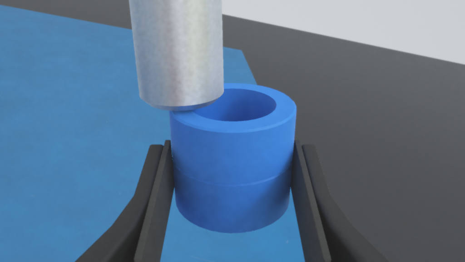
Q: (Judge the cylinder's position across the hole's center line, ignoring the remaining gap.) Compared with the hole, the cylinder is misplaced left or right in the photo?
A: Left
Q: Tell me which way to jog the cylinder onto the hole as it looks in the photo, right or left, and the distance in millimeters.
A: Right, 10.7 millimeters
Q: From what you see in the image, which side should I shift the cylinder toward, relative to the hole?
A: The right
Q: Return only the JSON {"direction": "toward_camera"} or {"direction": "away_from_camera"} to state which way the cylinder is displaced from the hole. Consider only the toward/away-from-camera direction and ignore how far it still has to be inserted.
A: {"direction": "away_from_camera"}
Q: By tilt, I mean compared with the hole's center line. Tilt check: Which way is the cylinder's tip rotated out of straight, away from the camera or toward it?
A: The tip is rotated 2.3° toward the camera.
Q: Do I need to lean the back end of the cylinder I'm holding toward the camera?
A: Yes.
